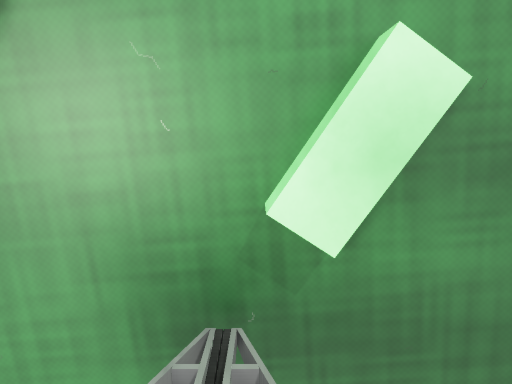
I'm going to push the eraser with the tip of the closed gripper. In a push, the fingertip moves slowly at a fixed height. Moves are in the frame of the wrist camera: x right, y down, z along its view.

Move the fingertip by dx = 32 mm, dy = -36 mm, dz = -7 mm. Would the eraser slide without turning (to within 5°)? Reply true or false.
false

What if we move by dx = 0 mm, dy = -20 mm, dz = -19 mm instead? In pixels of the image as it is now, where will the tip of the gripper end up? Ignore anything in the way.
(215, 289)
